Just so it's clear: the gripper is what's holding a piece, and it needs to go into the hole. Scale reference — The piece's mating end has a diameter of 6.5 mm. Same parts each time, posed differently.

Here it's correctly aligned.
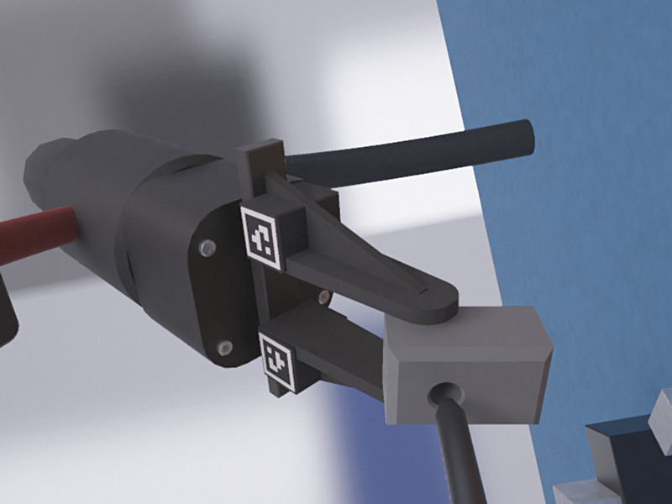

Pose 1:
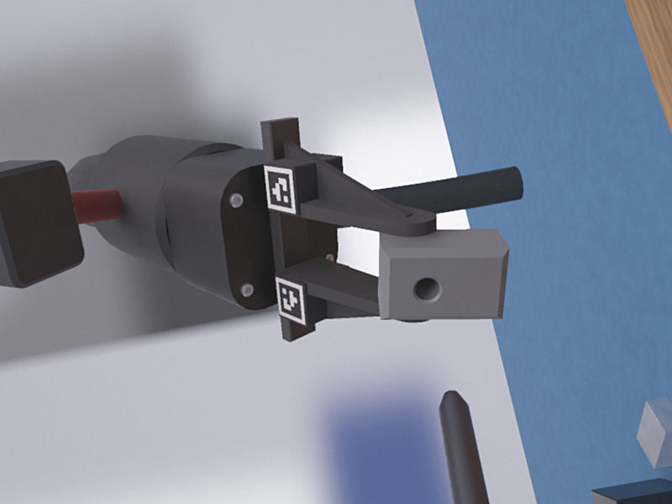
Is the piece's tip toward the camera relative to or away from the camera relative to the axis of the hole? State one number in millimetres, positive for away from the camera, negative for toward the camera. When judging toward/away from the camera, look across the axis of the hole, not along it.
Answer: 4.6

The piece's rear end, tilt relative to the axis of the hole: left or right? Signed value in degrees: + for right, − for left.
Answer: -4
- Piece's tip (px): (451, 395)

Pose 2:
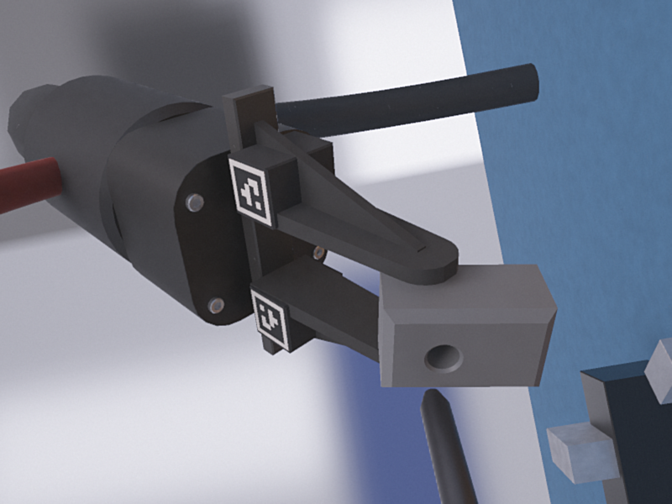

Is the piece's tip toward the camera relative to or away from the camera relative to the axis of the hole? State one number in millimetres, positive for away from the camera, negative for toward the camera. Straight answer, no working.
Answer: 6.9

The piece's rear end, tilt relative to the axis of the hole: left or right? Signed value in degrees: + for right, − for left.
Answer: 4
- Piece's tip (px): (431, 393)

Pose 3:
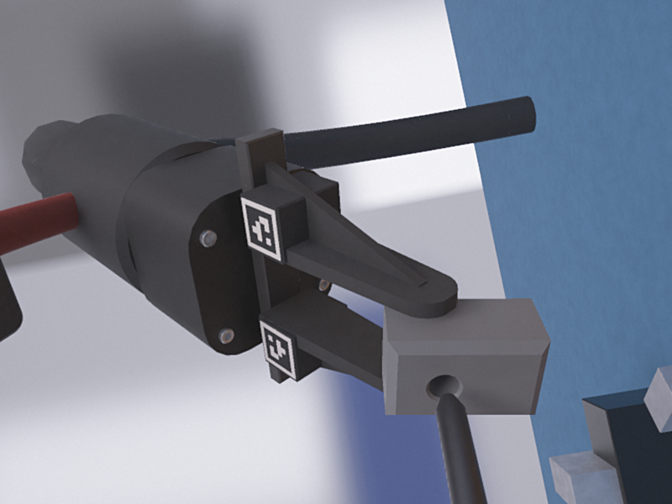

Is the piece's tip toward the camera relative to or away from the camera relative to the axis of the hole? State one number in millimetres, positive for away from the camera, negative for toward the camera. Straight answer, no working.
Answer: -1.6

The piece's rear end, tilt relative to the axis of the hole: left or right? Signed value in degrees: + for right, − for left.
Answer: 0
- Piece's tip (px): (448, 398)

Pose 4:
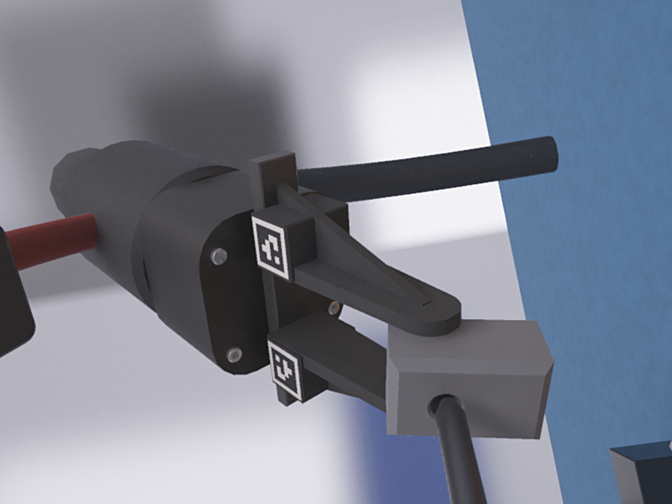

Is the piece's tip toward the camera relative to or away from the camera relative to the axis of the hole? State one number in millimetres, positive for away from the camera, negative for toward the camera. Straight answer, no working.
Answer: -2.9

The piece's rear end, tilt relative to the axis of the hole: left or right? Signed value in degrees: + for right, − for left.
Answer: 2
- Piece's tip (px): (447, 403)

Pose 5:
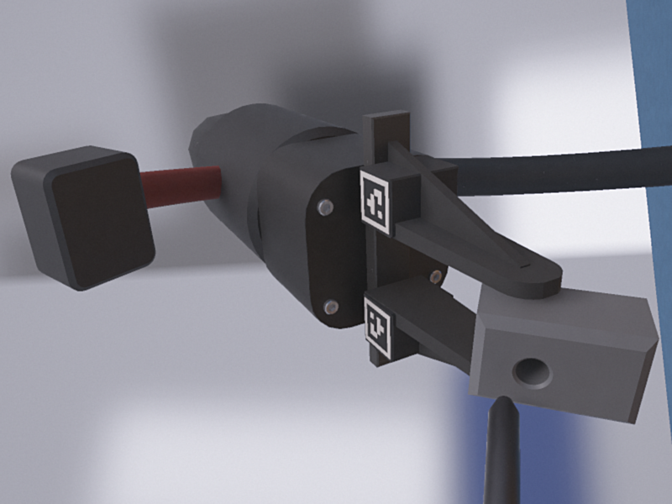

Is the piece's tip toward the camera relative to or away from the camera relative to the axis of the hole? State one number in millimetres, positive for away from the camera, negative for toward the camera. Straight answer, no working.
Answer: 5.3

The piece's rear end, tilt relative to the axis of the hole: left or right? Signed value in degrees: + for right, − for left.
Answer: 2
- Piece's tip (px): (504, 401)

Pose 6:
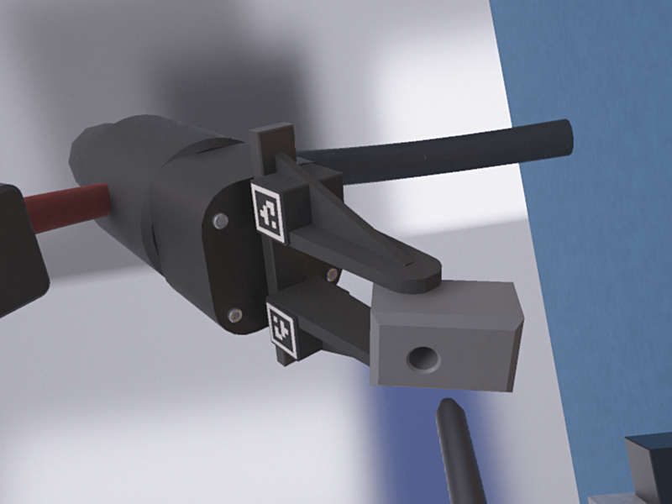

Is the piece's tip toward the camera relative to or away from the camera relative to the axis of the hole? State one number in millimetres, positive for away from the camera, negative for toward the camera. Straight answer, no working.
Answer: 0.8

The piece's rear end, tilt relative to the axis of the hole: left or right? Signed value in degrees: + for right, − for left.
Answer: 5
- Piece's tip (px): (447, 403)

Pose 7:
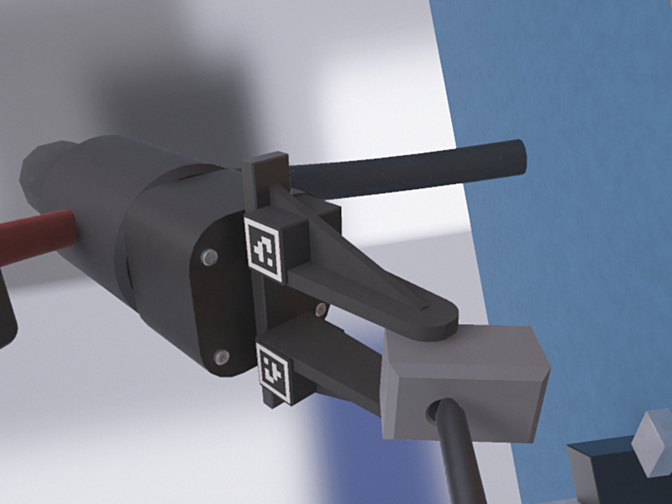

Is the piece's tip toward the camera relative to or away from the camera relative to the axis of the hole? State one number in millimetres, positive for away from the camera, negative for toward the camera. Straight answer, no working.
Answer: -4.3

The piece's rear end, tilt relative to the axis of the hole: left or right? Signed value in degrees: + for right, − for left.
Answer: 0
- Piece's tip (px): (447, 403)
